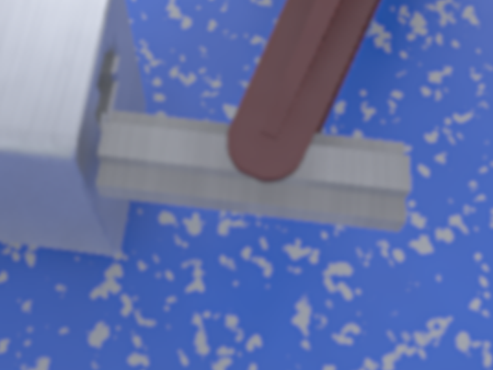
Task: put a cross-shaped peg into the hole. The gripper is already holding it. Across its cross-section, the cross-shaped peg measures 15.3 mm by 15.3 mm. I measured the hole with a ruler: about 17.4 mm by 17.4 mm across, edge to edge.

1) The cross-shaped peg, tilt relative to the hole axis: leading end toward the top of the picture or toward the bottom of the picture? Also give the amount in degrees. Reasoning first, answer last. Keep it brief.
Leading end at (106, 152)
50 mm back along its center line: (360, 182)
If it were straight, that would be at (360, 182)
The difference has a component of 0.0 px toward the top of the picture
At about 5.32 px/mm, that's 0.0 / 5.32 = 0.0 mm
Its back end leans asin(0.0 / 50) = 0° that way
=> 0°

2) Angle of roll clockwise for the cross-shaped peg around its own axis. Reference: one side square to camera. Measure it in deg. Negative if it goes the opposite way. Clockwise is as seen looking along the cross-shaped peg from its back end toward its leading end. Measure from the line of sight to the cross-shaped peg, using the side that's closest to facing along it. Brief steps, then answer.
Across its leading end, its midline runs from (98, 190) to (114, 117)
Square to the camera, that would run from (100, 192) to (112, 114)
So it's rolled about 20° clockwise
=> 20

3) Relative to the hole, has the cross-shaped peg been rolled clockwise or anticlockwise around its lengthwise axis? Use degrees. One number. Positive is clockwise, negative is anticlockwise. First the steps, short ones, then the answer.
Across its leading end, its midline runs from (98, 190) to (114, 117)
Matched to the hole, that would run from (98, 190) to (114, 117)
So it's rolled about 0°
=> 0

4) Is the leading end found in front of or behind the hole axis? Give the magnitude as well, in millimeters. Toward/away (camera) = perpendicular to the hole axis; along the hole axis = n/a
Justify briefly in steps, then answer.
Leading end at (106, 152), hole at (108, 82)
Gap along the axis ≈ 2.6 mm
Pushed straight in, it lands at (93, 151)
Its miss has a component of 5.0 px toward the viewer
Scale that way ≈ 1.02 px/mm
Offset = 5.0 / 1.02 = 4.9 mm
=> 4.9 mm in front

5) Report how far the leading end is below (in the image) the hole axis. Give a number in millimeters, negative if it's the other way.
13.9

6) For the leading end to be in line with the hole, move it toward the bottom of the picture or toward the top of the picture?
Up

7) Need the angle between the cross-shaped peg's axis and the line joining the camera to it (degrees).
79

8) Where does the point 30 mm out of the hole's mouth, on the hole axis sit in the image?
(251, 98)
